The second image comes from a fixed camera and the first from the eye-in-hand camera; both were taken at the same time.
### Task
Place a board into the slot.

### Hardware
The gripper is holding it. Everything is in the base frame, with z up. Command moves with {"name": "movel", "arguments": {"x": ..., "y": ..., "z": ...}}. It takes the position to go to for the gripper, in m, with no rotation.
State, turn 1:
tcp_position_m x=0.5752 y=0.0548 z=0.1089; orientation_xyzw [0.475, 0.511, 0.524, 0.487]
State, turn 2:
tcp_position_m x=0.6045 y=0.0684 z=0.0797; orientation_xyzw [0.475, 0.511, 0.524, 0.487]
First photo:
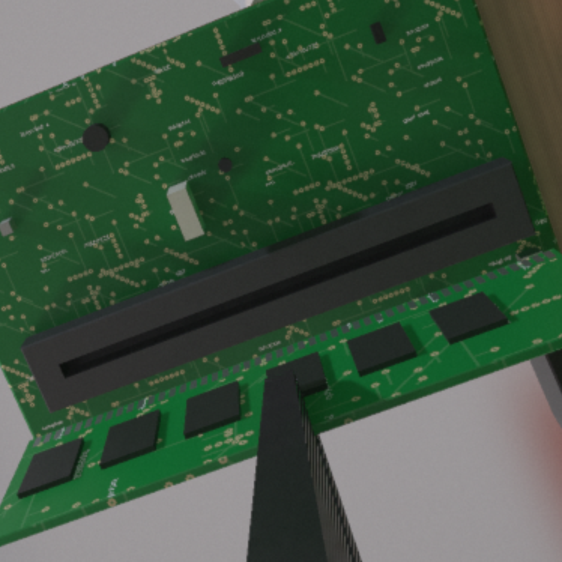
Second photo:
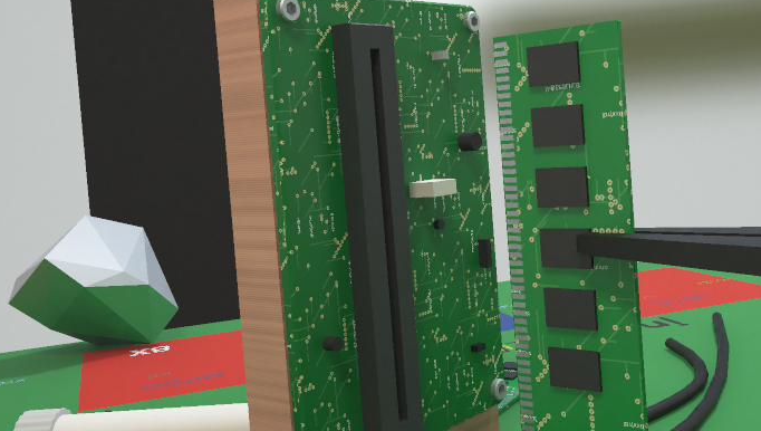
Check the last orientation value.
[0.475, 0.511, 0.524, 0.487]

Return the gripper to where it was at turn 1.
{"name": "movel", "arguments": {"x": 0.5752, "y": 0.0548, "z": 0.1089}}
